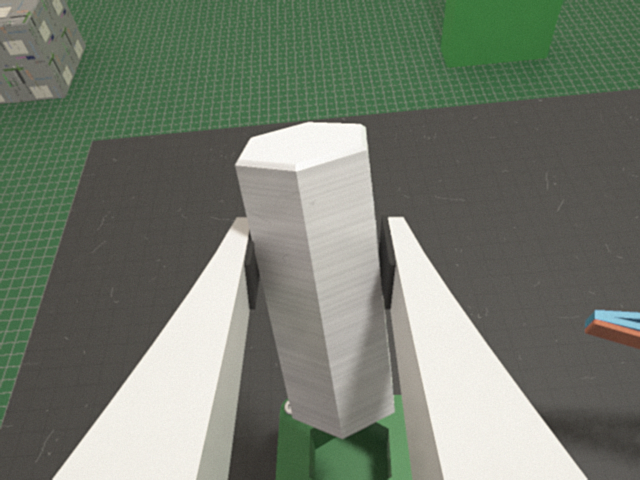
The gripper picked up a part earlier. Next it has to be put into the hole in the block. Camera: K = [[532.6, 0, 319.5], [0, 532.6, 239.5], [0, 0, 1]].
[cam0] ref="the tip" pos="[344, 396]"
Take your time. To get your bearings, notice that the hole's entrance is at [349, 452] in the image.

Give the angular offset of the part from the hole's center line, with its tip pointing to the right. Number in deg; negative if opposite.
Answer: 3

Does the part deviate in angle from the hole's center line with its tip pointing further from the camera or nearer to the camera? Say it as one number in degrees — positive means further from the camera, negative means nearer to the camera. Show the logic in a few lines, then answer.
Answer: If it were straight, the part would be seen about 22° from end-on
It's seen about 46° from end-on
Its rear end leans 46 - 22 = 24° further from the camera, so its tip points nearer to the camera
=> -24

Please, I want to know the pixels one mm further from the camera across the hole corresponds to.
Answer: 2.4

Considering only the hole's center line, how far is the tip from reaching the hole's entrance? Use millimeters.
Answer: 60.7 mm

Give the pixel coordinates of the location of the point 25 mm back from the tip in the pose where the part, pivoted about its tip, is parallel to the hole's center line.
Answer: [341, 363]

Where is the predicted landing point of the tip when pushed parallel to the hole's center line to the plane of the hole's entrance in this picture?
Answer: [349, 452]
